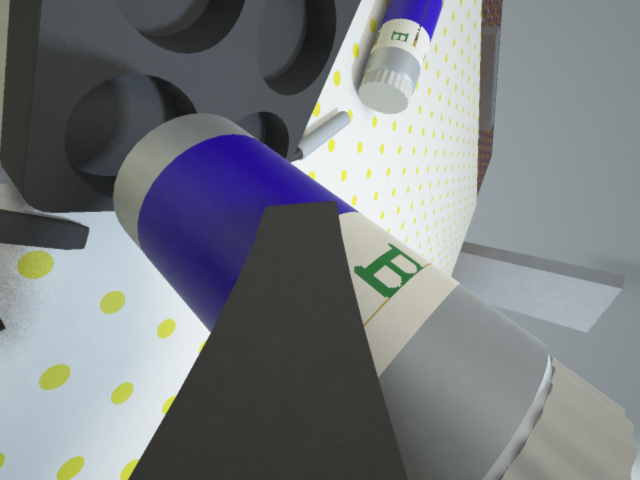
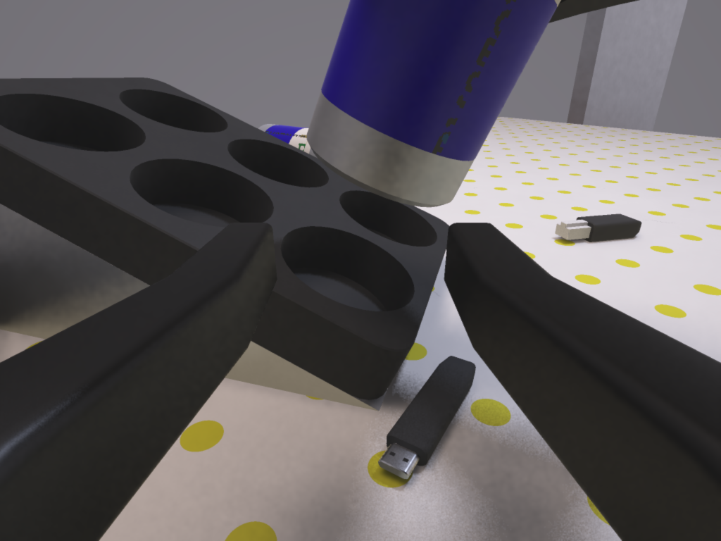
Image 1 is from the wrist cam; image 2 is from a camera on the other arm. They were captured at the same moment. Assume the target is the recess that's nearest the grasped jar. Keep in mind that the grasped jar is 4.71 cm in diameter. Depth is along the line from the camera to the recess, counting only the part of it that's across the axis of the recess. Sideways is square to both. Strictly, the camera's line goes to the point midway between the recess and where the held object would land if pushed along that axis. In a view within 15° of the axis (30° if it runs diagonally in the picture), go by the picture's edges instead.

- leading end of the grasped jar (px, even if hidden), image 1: (190, 183)
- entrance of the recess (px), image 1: (142, 143)
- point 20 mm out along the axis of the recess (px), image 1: (171, 169)
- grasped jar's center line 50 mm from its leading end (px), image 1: (298, 281)
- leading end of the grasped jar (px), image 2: (379, 169)
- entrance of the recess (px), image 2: (349, 264)
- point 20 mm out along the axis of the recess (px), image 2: (371, 214)
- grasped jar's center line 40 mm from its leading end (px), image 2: (440, 28)
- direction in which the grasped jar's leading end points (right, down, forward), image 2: [-0.37, 0.79, 0.49]
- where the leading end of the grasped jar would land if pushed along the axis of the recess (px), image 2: (339, 264)
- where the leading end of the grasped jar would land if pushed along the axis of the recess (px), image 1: (135, 134)
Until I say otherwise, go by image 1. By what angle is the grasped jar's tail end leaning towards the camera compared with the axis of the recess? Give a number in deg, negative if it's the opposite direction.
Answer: 0
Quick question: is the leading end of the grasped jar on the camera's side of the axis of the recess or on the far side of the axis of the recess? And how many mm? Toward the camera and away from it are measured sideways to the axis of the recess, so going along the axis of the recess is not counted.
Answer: camera's side, 4.1 mm
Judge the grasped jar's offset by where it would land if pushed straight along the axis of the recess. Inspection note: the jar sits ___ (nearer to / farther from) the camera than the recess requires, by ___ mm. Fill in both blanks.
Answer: Nearer to, 4.1 mm
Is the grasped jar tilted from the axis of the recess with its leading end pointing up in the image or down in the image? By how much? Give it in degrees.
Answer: 0°
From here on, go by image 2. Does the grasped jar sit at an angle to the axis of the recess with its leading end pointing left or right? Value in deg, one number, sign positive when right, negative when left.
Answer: 0
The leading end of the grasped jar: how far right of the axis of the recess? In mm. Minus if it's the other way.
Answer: -3.2
